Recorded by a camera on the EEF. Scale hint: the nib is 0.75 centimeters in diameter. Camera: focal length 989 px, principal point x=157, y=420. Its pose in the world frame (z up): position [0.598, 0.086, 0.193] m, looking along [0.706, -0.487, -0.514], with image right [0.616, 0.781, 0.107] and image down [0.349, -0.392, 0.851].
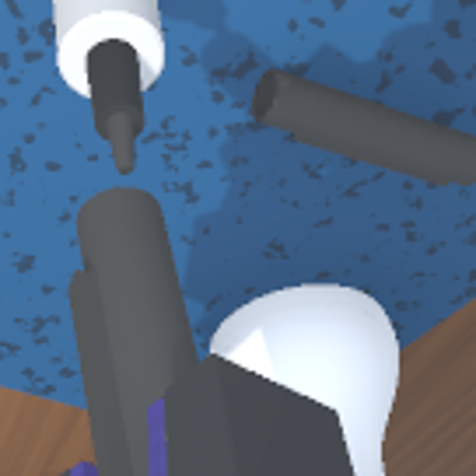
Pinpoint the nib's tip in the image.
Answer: x=125, y=168

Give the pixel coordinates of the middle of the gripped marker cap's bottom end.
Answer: x=119, y=218

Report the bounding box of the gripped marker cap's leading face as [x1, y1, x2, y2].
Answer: [75, 185, 161, 249]

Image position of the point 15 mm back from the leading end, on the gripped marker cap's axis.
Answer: x=138, y=308

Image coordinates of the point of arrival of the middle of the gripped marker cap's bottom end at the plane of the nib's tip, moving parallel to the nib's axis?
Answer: x=114, y=179

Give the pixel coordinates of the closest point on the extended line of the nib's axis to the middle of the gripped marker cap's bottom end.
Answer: x=130, y=206

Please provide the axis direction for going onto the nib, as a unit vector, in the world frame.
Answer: [0.00, 0.00, -1.00]

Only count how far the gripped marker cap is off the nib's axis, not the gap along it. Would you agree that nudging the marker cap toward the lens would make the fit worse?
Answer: No

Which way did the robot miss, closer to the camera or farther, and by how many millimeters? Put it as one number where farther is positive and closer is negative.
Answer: +2 mm

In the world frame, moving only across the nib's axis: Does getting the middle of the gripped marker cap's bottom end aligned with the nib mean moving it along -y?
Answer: no

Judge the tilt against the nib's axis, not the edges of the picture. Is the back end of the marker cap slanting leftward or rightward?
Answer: It slants rightward.

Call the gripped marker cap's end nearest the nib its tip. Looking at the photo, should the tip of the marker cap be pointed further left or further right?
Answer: It should be pointed further right.

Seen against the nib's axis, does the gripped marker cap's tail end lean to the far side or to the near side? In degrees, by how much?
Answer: near side, 3 deg

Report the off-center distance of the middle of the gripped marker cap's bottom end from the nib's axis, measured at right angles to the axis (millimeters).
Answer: 2 mm
